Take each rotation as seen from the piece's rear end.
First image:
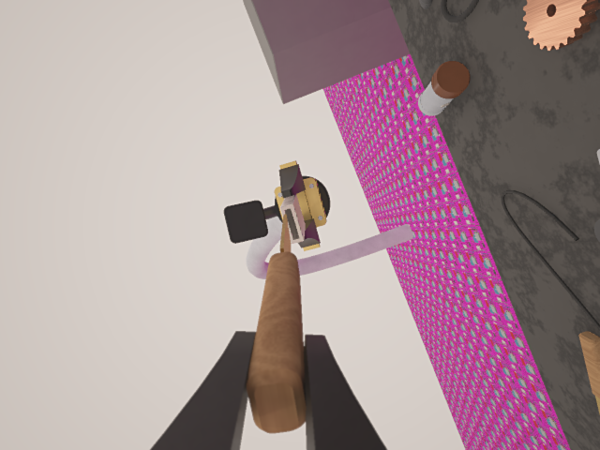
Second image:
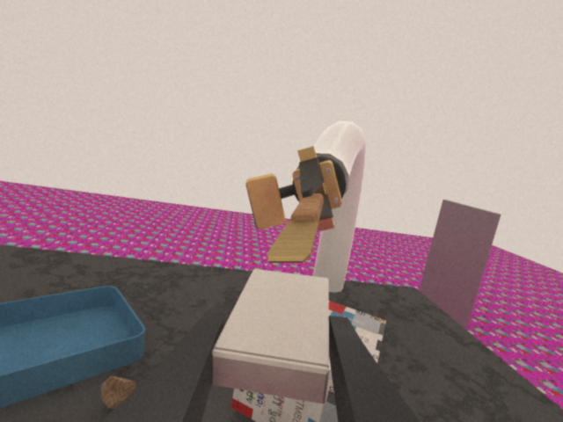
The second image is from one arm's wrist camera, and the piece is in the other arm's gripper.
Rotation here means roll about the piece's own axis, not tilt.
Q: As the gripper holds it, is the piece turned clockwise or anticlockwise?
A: Anticlockwise
